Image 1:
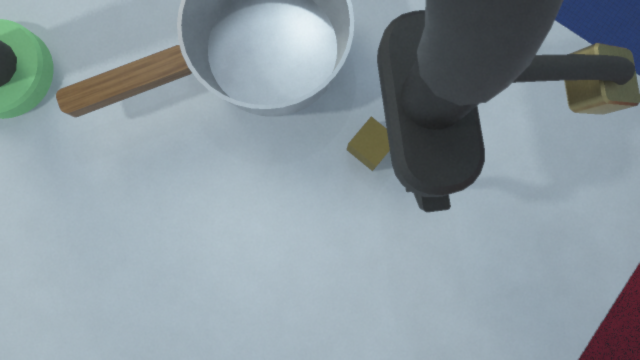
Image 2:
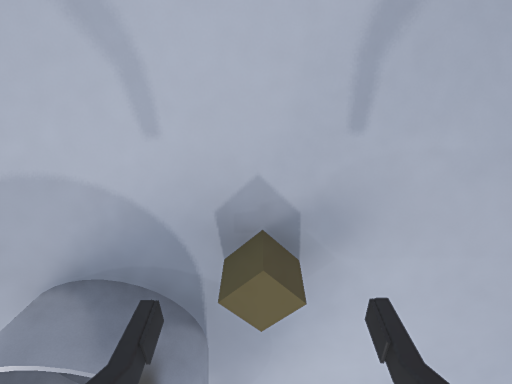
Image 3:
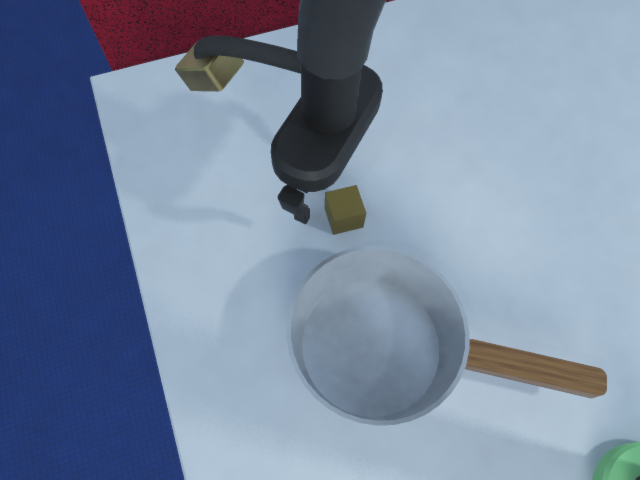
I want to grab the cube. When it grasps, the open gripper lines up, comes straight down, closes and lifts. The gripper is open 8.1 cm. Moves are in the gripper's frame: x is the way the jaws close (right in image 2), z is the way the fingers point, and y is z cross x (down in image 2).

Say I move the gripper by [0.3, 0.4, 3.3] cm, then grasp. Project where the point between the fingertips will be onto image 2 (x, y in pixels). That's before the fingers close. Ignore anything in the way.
[268, 259]

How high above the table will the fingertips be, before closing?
2.1 cm

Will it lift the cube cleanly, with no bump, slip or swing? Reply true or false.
false

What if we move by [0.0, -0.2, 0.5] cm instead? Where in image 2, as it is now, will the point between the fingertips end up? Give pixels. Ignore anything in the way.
[263, 296]

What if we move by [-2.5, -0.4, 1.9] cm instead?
[206, 268]
